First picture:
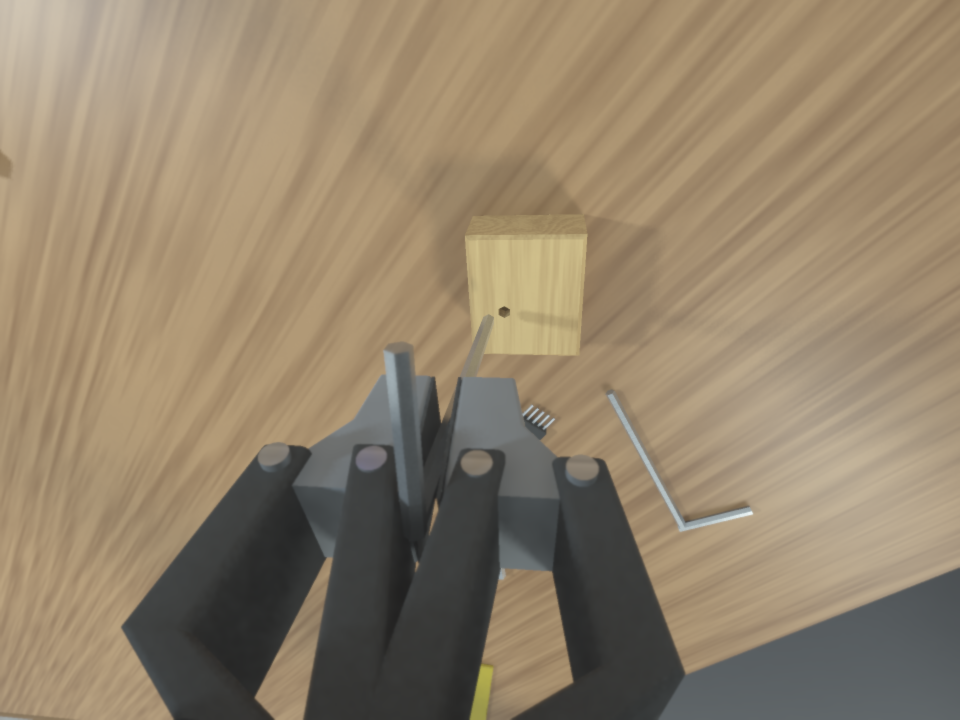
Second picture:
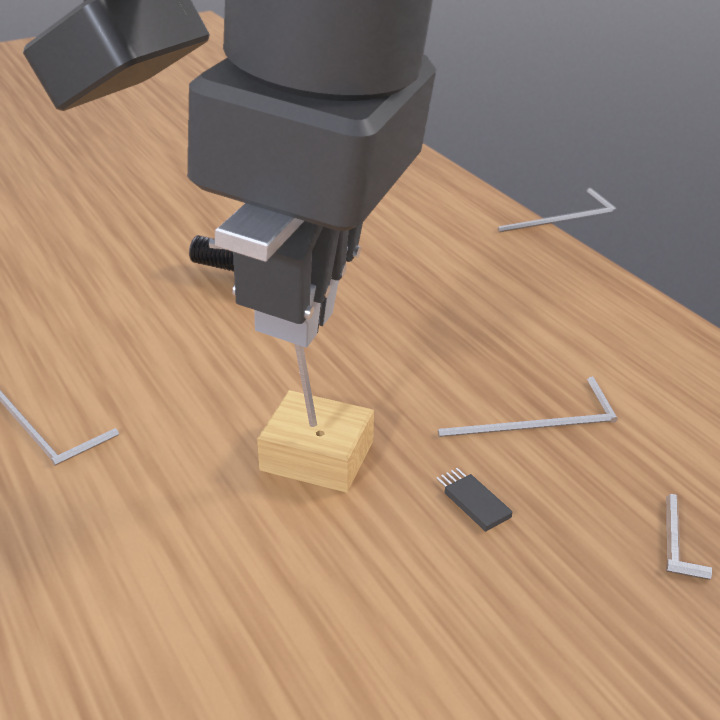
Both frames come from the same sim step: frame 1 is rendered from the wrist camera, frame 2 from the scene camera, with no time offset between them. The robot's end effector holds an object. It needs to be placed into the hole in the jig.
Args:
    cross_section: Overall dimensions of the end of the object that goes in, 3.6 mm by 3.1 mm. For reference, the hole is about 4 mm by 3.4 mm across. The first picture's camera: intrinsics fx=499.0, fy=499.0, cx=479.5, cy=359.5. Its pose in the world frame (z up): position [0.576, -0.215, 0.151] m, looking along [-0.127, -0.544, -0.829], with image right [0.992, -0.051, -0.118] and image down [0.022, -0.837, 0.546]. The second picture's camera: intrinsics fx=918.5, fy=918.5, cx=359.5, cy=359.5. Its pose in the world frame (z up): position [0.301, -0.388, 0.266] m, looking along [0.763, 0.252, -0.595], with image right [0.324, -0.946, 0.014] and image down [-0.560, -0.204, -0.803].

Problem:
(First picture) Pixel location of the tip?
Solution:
(488, 319)
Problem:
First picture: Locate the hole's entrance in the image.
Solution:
(504, 312)
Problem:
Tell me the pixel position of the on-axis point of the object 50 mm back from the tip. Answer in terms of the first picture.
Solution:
(454, 412)
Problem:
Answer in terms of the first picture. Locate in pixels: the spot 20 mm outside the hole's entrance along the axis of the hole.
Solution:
(498, 347)
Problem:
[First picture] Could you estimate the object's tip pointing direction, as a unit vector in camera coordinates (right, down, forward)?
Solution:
[0.15, -0.44, 0.89]
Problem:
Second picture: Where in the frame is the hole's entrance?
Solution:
(320, 433)
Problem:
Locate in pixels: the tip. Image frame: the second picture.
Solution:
(313, 424)
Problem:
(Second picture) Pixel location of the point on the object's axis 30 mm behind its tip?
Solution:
(302, 364)
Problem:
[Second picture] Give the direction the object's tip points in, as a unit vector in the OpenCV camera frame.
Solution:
[0.11, 0.81, 0.58]
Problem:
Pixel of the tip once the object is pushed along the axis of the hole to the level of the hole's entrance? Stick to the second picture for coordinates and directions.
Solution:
(313, 438)
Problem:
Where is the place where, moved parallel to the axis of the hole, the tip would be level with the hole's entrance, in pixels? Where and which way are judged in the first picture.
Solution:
(491, 307)
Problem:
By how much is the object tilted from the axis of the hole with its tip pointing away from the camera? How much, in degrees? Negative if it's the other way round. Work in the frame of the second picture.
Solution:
-1
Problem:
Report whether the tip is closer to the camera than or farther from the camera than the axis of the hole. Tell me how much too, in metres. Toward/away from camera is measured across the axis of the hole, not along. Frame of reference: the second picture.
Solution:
closer, 0.0030 m
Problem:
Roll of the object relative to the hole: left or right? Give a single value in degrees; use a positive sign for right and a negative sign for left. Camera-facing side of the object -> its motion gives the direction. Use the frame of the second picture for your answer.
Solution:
-1
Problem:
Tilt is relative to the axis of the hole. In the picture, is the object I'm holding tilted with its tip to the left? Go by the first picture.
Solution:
No
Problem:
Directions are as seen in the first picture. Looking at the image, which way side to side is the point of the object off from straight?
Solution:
Right
